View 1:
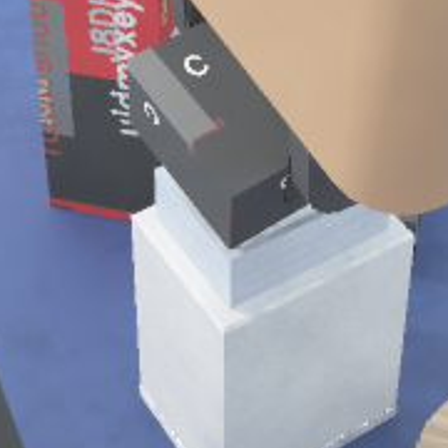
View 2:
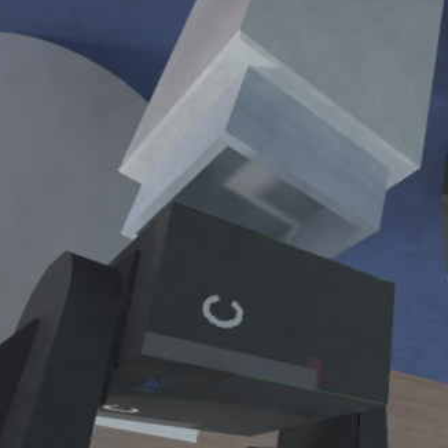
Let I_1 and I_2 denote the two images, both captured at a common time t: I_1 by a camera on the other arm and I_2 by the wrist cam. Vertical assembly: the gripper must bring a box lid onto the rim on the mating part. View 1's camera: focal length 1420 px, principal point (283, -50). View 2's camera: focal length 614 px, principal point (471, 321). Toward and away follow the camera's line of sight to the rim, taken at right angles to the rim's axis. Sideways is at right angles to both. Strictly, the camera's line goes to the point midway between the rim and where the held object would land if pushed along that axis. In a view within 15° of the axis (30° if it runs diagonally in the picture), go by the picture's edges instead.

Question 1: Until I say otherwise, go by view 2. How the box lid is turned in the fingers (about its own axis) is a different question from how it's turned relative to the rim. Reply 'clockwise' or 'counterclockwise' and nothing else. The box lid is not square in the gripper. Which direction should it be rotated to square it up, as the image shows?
clockwise
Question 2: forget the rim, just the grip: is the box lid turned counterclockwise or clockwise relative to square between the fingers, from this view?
counterclockwise
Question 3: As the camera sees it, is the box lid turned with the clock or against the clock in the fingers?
against
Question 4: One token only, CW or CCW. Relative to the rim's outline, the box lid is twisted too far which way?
CCW
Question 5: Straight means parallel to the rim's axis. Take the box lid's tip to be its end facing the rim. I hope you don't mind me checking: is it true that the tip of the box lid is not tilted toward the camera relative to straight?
No
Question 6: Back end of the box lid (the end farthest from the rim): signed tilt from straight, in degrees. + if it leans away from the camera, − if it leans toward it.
7.0°
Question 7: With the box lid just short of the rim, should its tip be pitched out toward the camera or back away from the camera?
Back away from the camera
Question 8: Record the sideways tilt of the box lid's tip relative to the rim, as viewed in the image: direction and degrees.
Left, 6.7°
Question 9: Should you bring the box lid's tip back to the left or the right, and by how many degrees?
The right, 6.7°
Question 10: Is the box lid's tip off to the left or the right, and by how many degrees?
The left, 6.7°
